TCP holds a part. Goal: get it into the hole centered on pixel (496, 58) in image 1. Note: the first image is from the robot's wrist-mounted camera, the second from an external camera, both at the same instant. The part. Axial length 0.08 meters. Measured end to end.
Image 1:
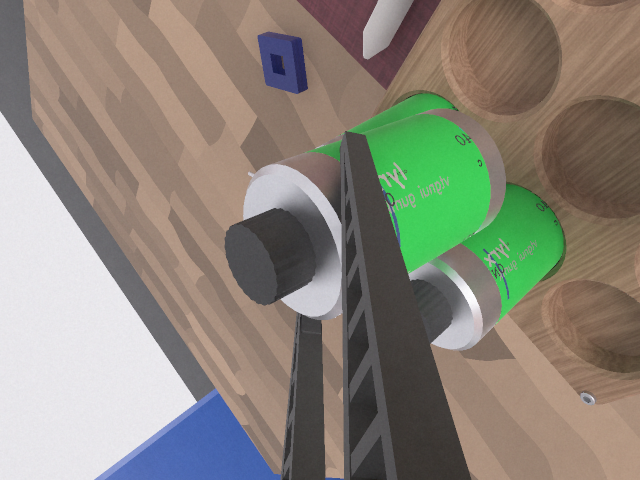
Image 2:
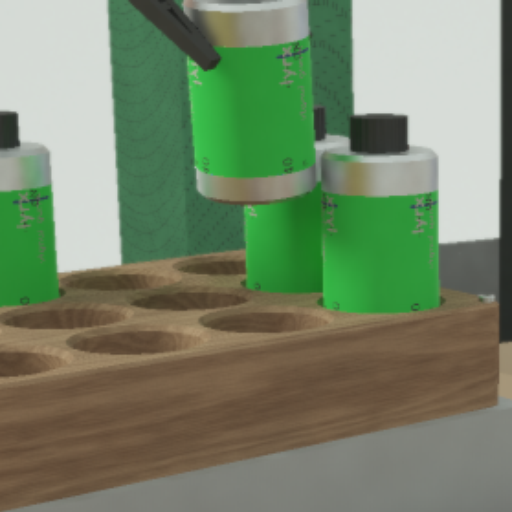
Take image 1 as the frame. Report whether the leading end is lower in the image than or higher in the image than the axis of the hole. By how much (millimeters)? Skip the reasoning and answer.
24.4 mm lower
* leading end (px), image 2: [257, 190]

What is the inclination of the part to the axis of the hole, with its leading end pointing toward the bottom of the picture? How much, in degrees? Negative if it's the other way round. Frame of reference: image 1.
+6.7

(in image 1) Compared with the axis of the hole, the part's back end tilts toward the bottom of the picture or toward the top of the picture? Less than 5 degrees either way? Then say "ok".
up
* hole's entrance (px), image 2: [266, 318]
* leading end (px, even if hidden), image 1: [450, 172]
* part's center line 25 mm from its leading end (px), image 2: [253, 121]
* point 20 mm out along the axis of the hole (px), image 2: [264, 262]
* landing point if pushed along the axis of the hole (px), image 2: [261, 305]

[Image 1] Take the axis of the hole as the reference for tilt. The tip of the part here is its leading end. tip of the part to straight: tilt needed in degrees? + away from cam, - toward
-4.2°

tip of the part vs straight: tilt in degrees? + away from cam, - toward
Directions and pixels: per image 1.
+4.2°
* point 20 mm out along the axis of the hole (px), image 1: [463, 76]
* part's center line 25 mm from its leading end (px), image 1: [400, 195]
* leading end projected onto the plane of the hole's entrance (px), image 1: [517, 125]
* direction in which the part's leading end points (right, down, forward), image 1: [0.73, -0.35, 0.58]
